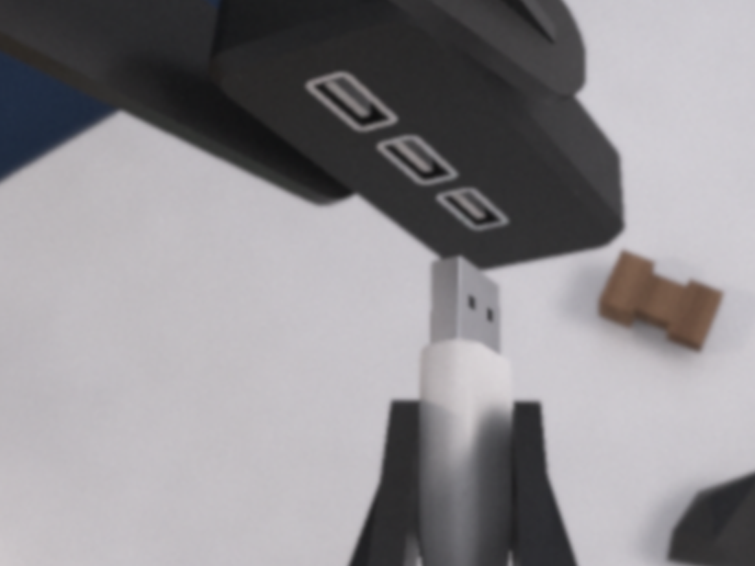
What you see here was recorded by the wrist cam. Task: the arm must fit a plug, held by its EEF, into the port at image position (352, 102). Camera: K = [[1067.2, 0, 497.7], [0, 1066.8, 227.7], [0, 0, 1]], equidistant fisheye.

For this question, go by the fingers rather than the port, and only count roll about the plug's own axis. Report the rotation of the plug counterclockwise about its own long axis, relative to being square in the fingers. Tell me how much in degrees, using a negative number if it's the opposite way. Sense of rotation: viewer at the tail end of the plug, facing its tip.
27.6

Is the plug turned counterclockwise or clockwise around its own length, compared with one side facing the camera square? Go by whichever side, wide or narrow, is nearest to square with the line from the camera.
counterclockwise

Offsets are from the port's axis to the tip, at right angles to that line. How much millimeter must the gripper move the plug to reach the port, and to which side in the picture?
16.5 mm to the left

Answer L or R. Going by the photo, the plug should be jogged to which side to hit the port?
L

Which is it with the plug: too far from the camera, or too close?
Too far from the camera, 10.6 mm.

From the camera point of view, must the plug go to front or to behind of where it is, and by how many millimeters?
To front, 10.6 mm
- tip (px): (466, 273)
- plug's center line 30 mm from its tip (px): (465, 488)
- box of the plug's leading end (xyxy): [430, 254, 500, 290]
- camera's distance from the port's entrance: 14.7 cm
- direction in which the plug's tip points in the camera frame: [-0.01, -0.90, 0.43]
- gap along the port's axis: 20.2 mm
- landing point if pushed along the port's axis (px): (467, 145)
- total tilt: 0.0 deg
